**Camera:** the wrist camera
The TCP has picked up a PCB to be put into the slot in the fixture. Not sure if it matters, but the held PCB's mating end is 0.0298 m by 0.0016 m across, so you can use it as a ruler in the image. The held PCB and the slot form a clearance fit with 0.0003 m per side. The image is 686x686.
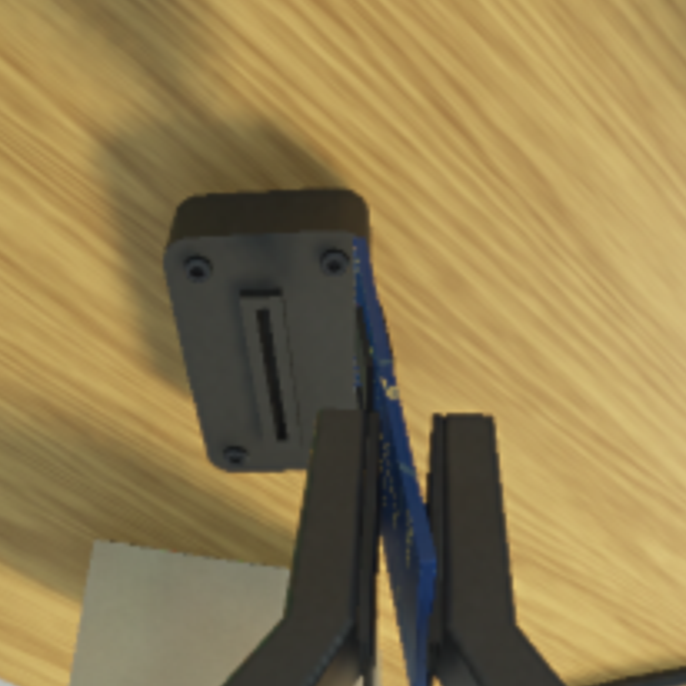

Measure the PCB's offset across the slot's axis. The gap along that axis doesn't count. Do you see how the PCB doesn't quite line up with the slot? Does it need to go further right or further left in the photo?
It needs to go further left.
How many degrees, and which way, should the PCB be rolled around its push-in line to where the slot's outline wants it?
2° counterclockwise.
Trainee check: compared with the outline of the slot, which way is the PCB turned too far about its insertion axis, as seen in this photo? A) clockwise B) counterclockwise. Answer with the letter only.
A
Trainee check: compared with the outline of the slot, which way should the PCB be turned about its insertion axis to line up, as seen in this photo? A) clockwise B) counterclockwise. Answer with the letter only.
B
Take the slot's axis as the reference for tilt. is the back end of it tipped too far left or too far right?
right
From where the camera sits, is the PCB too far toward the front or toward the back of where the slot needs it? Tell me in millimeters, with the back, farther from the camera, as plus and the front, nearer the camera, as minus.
-21.5 mm
